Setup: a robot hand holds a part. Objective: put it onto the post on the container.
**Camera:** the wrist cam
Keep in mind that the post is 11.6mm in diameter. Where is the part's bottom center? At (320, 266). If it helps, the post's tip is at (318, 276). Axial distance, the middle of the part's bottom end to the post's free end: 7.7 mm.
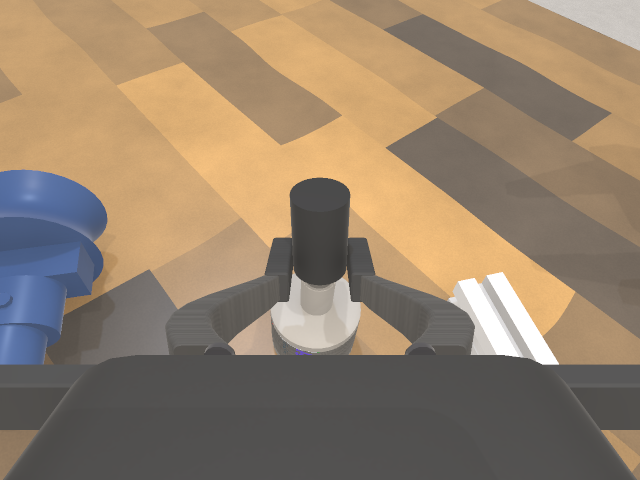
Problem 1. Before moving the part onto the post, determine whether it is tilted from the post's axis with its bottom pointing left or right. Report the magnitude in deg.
right, 4.1°
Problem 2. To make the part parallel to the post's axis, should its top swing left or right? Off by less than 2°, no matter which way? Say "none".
right
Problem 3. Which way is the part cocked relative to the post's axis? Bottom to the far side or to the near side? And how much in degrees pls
near side, 11.5°
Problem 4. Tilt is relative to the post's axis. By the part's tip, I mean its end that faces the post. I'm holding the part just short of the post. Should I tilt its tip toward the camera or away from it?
Away from the camera.
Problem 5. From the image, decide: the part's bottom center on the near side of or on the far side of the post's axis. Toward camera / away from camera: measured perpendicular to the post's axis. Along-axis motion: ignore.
near side
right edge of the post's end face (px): (336, 278)
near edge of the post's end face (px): (317, 291)
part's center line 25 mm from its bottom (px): (320, 201)
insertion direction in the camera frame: [-0.06, 0.62, 0.78]
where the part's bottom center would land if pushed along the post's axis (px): (318, 280)
